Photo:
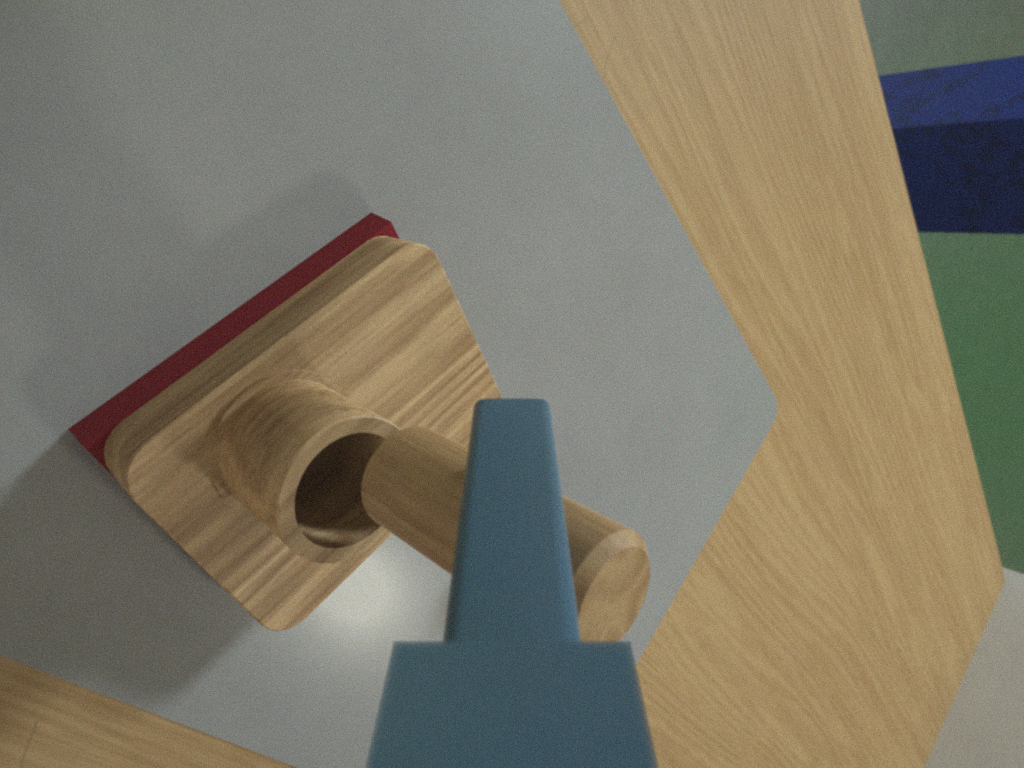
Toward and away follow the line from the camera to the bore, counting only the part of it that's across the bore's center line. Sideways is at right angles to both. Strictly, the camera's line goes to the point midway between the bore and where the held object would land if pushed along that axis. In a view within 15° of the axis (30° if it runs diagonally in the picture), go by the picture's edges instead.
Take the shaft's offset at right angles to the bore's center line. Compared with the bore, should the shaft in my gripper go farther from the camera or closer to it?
It should go closer to the camera.
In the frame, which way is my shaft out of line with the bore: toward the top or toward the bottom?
top
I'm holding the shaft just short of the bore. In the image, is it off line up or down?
up
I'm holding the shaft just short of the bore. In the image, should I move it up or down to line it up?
down
